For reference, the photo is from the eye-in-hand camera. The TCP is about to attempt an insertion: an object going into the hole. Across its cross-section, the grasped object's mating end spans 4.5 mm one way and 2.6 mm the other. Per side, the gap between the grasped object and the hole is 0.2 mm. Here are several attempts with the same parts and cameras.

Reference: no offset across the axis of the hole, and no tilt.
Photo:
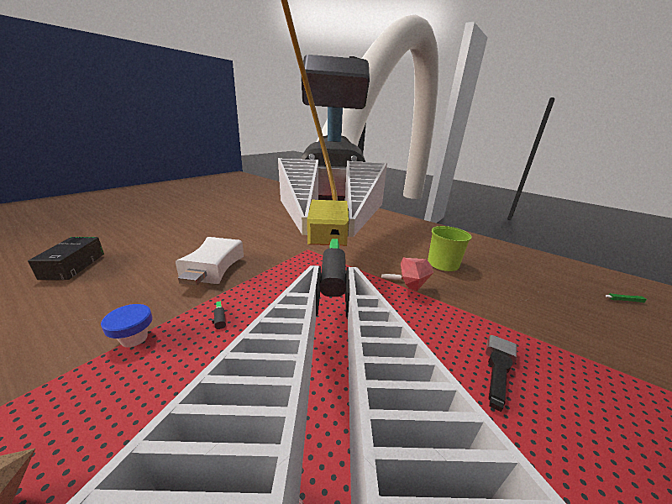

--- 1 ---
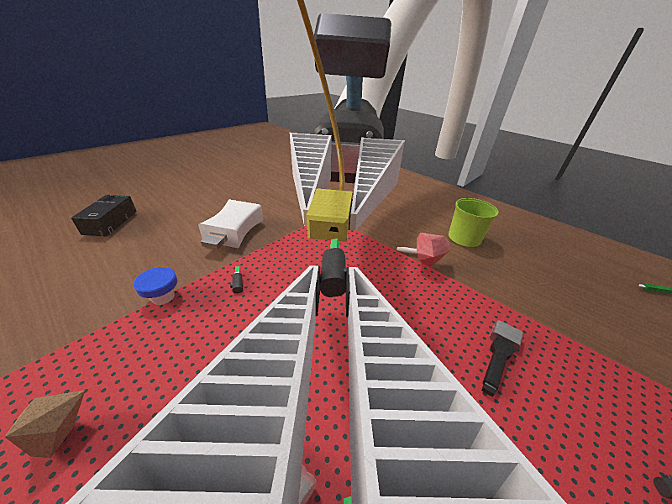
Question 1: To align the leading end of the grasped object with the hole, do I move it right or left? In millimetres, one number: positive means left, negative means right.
2

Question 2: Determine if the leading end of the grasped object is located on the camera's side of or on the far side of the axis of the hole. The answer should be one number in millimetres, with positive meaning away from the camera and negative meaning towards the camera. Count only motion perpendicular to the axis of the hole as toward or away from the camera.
-1

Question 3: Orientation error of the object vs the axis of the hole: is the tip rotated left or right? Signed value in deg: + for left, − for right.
4

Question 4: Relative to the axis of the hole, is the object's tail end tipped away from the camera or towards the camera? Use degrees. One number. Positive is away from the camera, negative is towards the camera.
-11
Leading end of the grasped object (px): [334, 241]
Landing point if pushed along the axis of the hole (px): [337, 228]
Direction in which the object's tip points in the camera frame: [0.01, -0.50, 0.87]

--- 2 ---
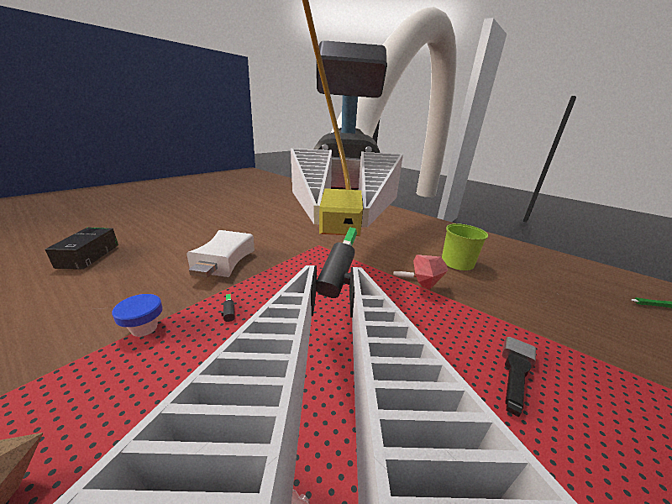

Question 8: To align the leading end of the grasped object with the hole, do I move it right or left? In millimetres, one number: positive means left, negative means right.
2

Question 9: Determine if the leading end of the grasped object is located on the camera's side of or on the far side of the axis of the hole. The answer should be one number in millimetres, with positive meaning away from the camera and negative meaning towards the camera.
0

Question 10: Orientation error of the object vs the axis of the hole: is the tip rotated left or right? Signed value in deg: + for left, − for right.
-15

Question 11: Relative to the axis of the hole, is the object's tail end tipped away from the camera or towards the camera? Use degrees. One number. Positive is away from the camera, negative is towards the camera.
14
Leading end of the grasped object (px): [352, 229]
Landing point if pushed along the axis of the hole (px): [352, 221]
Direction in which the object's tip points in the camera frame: [0.30, -0.67, 0.68]
